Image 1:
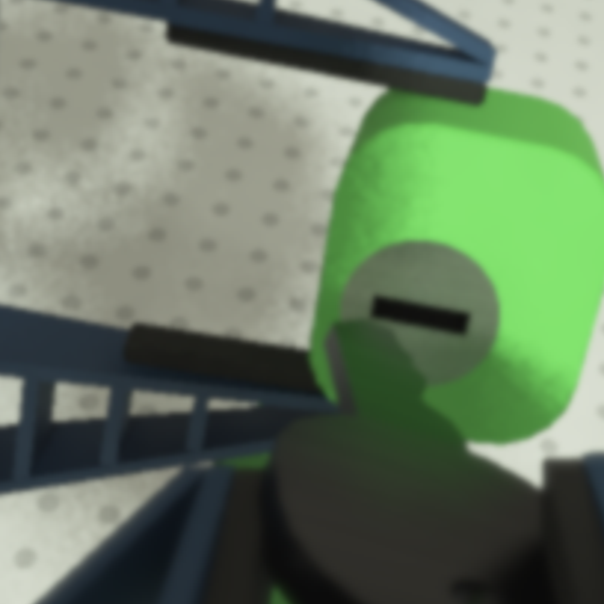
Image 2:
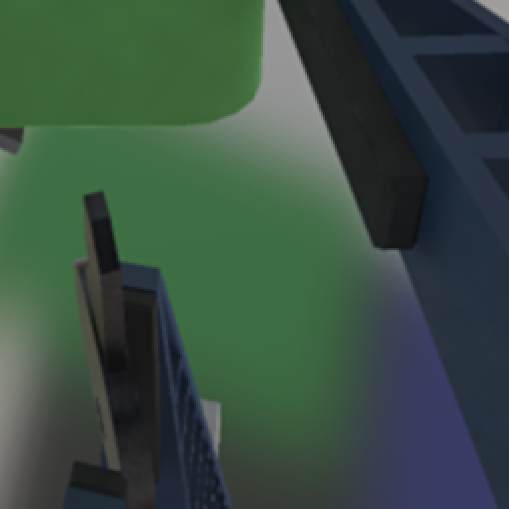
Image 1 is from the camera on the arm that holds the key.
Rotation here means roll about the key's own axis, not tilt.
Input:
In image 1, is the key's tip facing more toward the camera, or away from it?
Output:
away
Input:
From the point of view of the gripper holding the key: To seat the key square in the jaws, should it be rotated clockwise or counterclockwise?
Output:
counterclockwise
